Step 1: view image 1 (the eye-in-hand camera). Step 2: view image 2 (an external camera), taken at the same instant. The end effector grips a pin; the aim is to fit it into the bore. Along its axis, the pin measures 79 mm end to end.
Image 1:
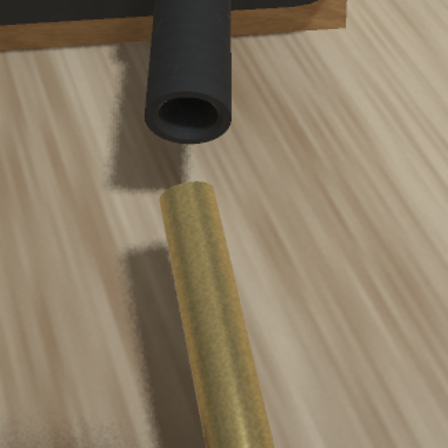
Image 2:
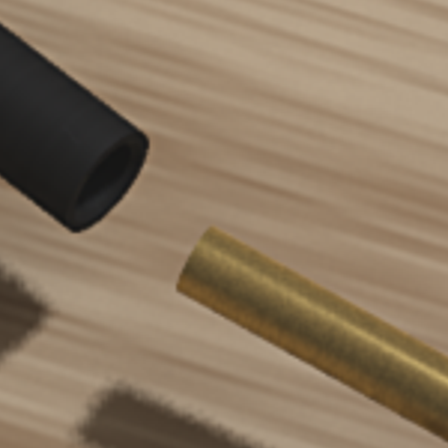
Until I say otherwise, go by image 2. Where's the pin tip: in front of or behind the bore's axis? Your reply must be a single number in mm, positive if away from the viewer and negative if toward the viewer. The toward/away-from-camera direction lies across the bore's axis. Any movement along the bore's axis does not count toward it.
1.6
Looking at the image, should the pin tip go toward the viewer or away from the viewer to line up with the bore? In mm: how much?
1.6 mm toward
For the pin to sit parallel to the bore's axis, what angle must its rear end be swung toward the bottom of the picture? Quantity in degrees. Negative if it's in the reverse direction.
9
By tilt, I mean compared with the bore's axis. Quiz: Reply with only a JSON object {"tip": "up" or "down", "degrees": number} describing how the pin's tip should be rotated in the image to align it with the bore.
{"tip": "up", "degrees": 9}
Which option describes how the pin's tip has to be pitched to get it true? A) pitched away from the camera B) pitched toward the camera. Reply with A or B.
A
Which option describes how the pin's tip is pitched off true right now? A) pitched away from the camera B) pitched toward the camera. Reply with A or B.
B
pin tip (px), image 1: (187, 195)
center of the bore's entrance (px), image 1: (188, 119)
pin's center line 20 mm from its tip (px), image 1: (215, 329)
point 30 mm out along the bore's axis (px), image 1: (180, 305)
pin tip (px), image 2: (195, 258)
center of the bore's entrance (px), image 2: (107, 182)
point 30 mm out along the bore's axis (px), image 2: (318, 346)
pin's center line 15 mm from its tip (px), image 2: (317, 326)
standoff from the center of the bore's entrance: 12.6 mm
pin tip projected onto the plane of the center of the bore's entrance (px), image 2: (107, 190)
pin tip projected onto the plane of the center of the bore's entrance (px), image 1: (189, 125)
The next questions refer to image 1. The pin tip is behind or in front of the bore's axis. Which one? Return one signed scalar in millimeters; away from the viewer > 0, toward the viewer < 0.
1.7
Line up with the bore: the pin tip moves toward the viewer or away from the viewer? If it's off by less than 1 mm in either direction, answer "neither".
toward
